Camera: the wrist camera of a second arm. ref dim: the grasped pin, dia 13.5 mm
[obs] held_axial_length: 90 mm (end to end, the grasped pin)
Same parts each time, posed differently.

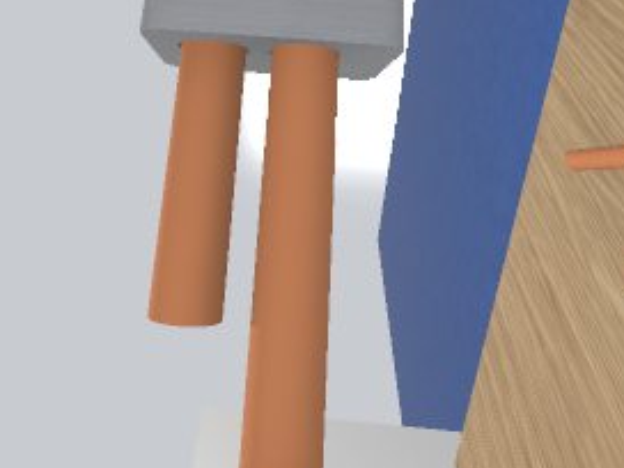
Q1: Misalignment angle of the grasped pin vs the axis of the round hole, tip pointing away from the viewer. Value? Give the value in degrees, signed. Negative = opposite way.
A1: 0

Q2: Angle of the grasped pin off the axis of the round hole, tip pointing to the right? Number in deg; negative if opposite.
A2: 0

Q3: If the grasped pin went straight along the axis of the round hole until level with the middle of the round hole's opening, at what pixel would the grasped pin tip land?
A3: [305, 49]

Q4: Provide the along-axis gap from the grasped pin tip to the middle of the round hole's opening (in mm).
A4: 0.2 mm

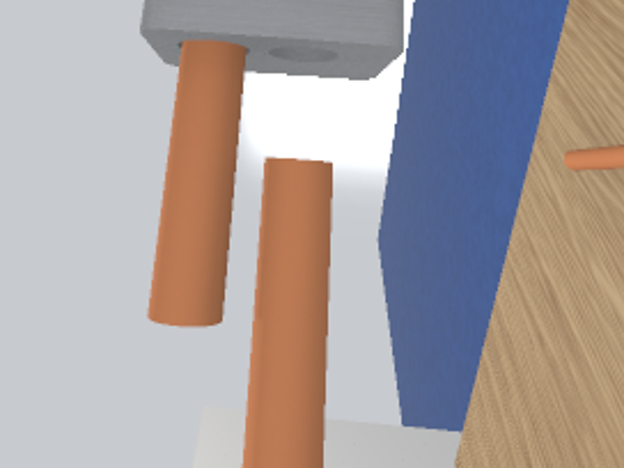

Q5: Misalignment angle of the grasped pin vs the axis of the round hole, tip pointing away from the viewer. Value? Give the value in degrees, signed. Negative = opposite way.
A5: 0

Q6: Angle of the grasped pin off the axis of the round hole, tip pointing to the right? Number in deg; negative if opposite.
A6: 0

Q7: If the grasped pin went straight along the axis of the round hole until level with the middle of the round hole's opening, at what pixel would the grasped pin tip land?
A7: [304, 54]

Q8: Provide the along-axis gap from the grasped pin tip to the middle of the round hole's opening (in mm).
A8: 21.0 mm

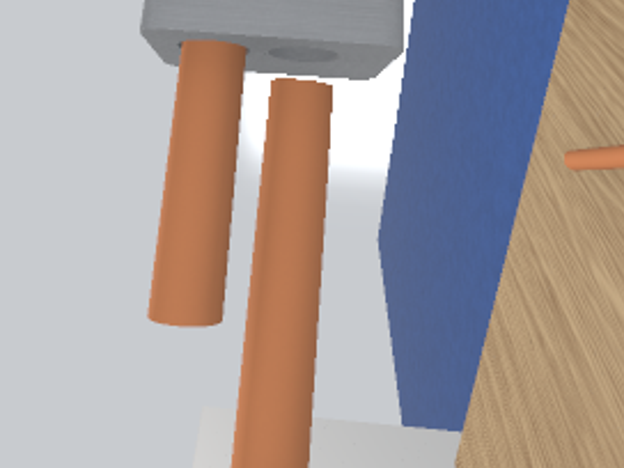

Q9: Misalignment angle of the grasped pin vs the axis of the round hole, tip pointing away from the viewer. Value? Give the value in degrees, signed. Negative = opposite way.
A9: -1

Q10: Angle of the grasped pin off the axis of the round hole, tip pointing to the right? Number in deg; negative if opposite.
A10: 2

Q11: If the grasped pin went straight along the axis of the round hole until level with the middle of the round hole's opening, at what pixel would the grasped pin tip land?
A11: [303, 58]

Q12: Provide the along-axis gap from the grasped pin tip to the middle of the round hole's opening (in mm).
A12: 5.4 mm

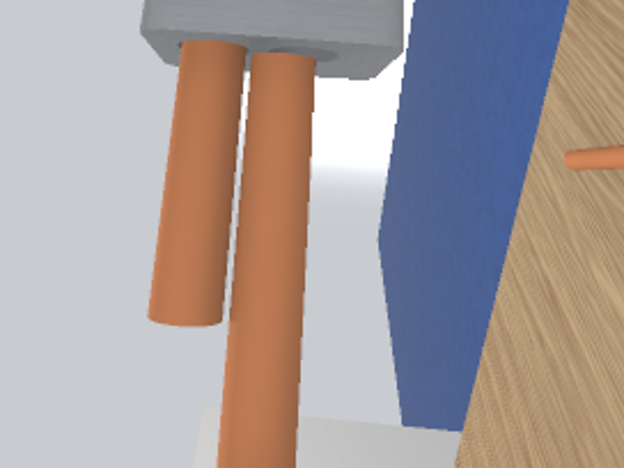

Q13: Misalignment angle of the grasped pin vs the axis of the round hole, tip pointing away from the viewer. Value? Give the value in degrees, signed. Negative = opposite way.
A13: -3

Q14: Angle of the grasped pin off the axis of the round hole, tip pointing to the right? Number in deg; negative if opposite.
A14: 0

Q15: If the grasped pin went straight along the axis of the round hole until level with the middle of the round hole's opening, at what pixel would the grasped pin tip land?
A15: [284, 52]

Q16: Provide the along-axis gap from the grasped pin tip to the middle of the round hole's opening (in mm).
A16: 1.2 mm

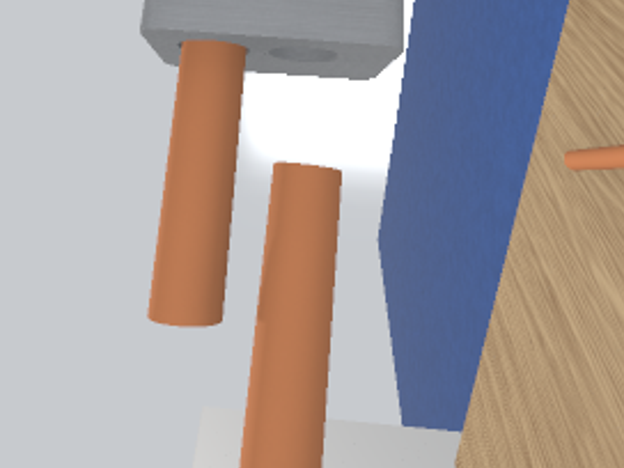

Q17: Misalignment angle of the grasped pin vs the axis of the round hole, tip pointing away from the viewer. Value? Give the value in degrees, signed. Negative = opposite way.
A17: 3

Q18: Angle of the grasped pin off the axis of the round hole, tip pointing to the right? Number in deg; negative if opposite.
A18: 3

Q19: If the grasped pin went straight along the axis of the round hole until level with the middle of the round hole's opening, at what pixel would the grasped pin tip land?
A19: [313, 55]

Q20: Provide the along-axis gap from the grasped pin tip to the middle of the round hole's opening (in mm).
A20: 22.2 mm
